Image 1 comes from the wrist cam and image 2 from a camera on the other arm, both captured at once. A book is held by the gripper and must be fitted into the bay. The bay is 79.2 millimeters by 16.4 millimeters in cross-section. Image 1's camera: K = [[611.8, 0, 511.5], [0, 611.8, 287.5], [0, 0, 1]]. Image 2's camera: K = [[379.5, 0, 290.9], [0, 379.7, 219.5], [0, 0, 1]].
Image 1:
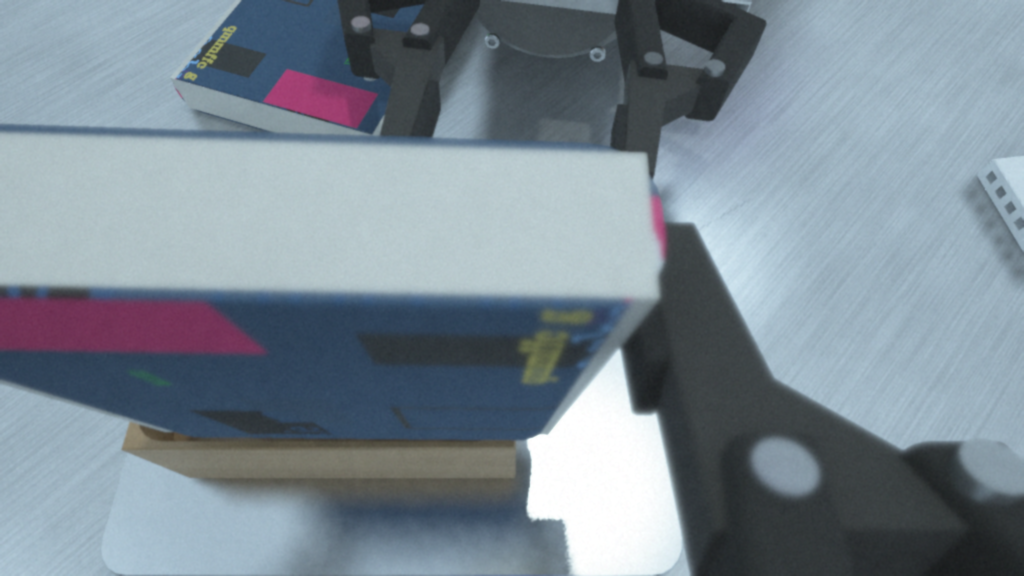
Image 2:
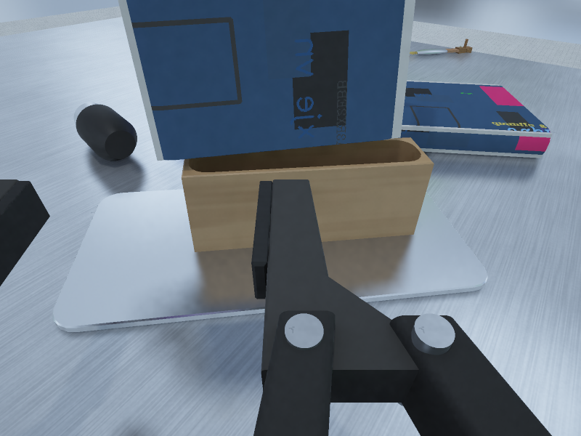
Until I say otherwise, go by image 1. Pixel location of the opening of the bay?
(324,403)

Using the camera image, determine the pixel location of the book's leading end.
(365,400)

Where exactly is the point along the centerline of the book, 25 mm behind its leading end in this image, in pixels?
(339,372)

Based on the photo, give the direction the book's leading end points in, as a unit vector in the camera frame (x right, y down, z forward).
[-0.05, 0.36, 0.93]

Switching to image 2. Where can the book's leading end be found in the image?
(278,141)

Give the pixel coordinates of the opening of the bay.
(307,154)

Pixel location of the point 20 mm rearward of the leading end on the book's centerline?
(274,78)

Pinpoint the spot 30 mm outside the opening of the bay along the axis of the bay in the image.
(313,62)

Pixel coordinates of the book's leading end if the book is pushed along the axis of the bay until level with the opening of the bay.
(278,155)

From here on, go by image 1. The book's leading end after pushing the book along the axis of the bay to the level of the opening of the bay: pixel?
(370,407)

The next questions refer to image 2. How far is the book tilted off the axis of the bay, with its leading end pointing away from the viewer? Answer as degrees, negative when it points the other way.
-6

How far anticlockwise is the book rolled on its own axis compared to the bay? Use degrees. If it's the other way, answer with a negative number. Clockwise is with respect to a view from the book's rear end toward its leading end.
0

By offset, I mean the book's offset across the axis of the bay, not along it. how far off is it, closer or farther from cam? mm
closer, 0.8 mm

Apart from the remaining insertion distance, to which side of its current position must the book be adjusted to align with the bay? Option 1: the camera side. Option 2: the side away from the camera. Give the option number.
2

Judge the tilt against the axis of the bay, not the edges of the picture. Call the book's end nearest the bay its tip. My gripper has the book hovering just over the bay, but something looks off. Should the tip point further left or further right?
Further left.

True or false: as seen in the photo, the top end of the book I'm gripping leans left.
True
